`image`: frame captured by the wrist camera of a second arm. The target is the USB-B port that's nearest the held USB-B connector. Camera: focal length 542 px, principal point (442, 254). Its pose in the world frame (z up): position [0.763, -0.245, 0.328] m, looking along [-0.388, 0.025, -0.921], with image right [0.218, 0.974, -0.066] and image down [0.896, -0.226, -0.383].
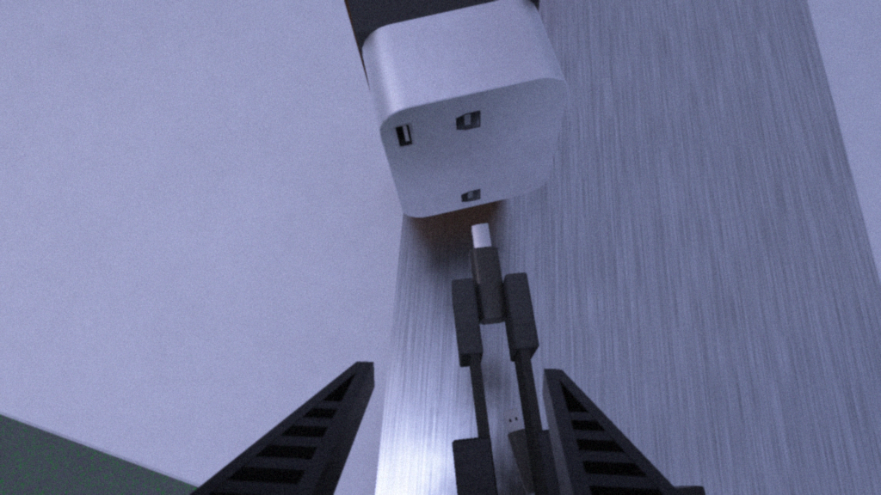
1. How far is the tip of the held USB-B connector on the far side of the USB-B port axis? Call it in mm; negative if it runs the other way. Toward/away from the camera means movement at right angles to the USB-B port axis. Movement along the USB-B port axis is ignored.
-0.1
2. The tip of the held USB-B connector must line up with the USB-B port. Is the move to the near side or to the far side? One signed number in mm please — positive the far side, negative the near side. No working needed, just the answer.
0.1
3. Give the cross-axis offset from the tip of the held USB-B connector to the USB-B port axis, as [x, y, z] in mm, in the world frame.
[0.0, 0.1, -0.1]
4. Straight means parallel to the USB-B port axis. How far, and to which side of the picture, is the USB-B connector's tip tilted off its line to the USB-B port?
7° to the right
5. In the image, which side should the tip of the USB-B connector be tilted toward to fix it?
Left
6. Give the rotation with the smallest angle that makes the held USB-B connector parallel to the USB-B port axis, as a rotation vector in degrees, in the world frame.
[0, 0, 7]
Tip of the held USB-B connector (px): (479, 227)
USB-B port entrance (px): (470, 196)
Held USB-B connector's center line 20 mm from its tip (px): (485, 268)
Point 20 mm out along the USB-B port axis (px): (481, 233)
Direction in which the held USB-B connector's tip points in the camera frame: [-0.10, -0.92, 0.38]
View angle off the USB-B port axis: 62°
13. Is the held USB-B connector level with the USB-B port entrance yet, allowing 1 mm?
No
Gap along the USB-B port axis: 16.7 mm
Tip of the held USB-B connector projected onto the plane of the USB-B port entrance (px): (470, 196)
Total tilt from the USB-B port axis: 7°
